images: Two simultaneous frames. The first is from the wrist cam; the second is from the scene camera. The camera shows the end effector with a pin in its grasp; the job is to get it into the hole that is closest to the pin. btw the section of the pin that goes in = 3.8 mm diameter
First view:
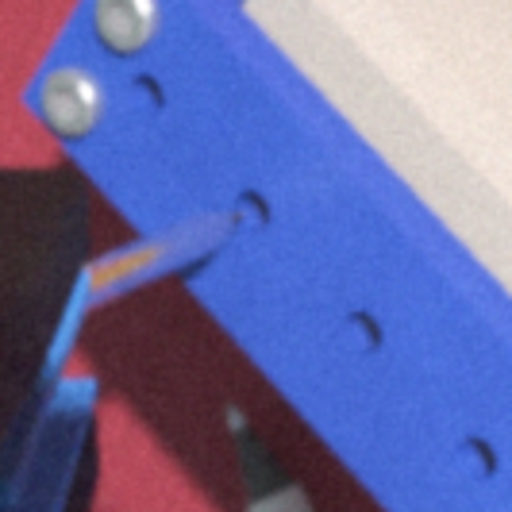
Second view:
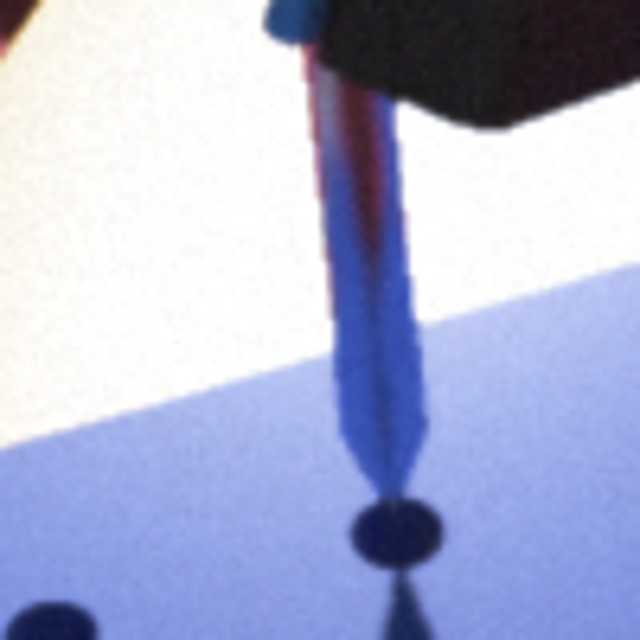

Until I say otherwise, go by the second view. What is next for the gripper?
It's lined up and straight, so slide it straight in.
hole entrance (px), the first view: (252, 211)
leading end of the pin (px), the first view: (241, 215)
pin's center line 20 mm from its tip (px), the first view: (104, 280)
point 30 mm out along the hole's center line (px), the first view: (38, 308)
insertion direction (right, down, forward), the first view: [0.55, -0.28, 0.79]
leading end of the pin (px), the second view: (392, 508)
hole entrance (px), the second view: (397, 533)
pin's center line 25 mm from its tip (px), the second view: (354, 127)
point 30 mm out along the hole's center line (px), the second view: (342, 70)
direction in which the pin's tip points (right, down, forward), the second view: [-0.07, 0.55, 0.84]
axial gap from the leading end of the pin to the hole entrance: 1.7 mm
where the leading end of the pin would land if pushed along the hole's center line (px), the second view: (394, 532)
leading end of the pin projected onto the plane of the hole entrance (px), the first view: (252, 210)
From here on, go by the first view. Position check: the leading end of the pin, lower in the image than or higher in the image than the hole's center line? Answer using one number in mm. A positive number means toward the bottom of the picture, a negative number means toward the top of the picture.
-0.1
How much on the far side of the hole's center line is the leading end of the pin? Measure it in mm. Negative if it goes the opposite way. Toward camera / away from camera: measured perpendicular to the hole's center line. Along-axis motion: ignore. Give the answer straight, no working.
-0.1
